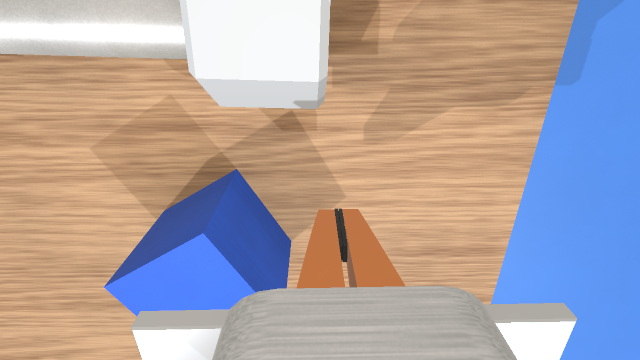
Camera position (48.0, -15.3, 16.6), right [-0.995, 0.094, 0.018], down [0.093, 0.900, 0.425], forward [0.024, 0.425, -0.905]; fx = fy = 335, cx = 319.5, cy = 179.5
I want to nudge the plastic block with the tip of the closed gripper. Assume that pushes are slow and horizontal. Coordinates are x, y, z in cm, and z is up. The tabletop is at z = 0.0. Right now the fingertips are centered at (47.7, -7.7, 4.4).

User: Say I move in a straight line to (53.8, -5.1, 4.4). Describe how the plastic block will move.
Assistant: It slides along with almost no turn.

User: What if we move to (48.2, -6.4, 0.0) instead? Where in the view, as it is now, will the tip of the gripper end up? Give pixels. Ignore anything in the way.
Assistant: (325, 197)

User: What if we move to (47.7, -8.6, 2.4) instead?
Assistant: (333, 179)

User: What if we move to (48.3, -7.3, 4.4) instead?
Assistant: (325, 226)

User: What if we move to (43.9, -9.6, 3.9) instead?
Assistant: (425, 162)
